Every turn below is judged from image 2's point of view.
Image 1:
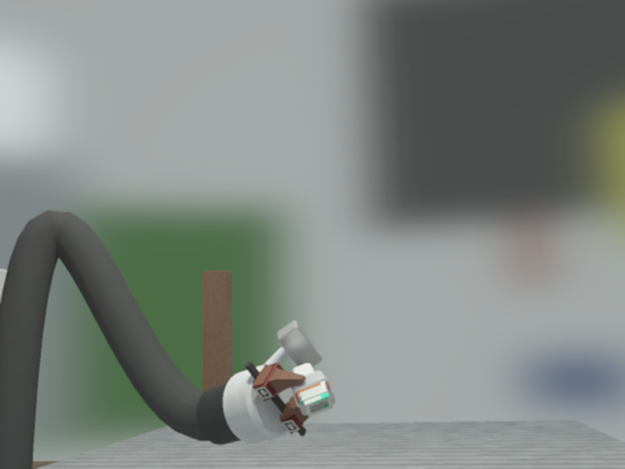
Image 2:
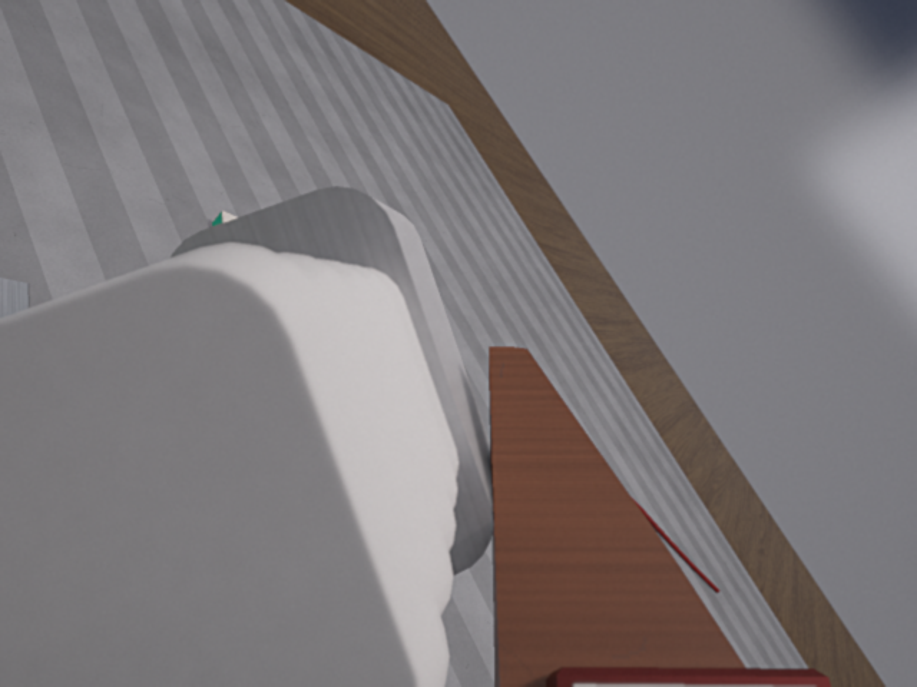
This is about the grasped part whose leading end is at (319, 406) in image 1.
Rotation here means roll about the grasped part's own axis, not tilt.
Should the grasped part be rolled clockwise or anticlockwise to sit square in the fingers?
Clockwise
